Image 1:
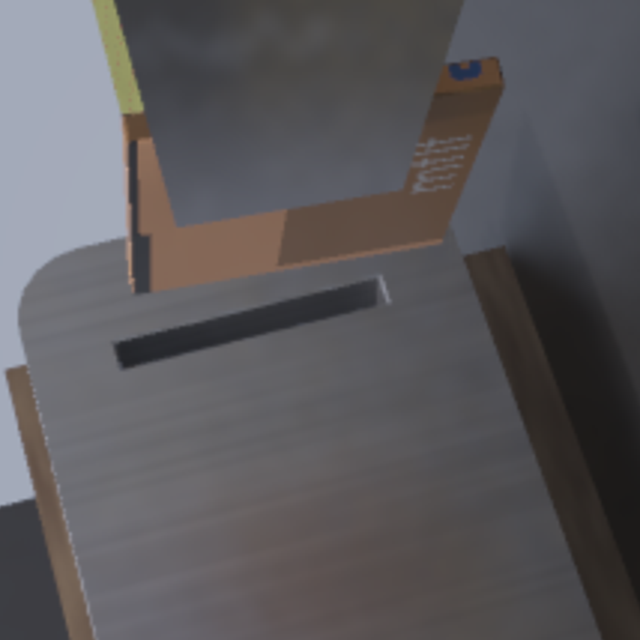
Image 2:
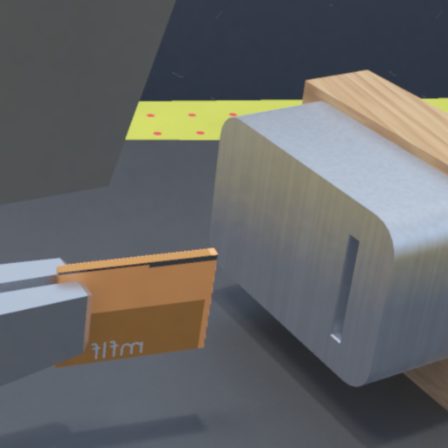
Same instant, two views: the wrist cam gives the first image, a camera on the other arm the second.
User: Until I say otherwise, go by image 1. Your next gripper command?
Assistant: Swing the grasped memory card's back end 3 degrees left and 11 degrees farther from the camera, pivoting on its leading end. Roll it 4 degrees counterclockwise, as seen from its back end. Move the grasped memory card 3 mm left and 8 mm farther from the camera. Then guide it straight in.
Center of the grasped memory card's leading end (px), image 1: (285, 257)
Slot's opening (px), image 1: (252, 321)
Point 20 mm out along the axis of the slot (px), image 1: (249, 210)
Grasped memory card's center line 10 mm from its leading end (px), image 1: (293, 214)
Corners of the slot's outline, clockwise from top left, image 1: (115, 341), (378, 276), (387, 301), (122, 367)
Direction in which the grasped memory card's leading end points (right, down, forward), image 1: [-0.10, 0.28, 0.95]
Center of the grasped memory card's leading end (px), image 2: (209, 299)
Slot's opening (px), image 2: (344, 289)
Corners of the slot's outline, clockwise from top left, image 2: (349, 235), (358, 241), (339, 341), (331, 334)
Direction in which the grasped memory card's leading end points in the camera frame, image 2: [0.97, -0.10, 0.24]
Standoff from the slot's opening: 27 mm
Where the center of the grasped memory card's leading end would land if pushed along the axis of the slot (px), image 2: (318, 270)
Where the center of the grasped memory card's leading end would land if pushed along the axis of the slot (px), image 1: (284, 405)

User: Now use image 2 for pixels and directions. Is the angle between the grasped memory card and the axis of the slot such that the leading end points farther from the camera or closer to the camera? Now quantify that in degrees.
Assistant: Closer, 9 degrees

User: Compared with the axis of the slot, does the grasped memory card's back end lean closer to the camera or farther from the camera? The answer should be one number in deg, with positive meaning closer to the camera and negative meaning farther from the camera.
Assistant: -9
